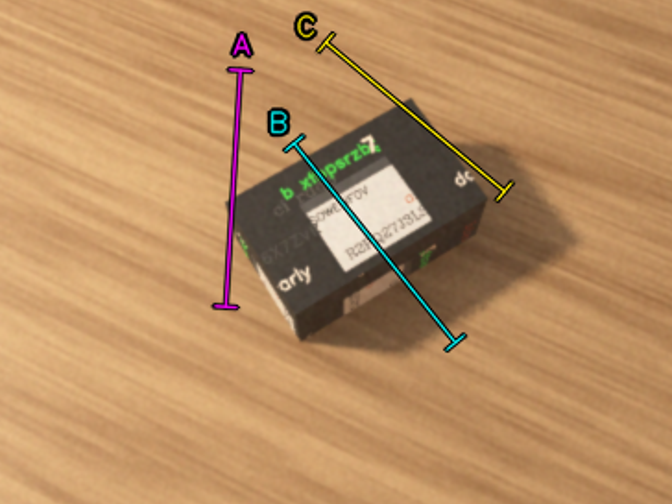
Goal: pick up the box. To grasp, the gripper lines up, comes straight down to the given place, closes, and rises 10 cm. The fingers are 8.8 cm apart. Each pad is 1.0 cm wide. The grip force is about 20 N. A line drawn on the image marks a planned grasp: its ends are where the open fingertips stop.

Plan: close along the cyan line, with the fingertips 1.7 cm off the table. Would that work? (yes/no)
yes
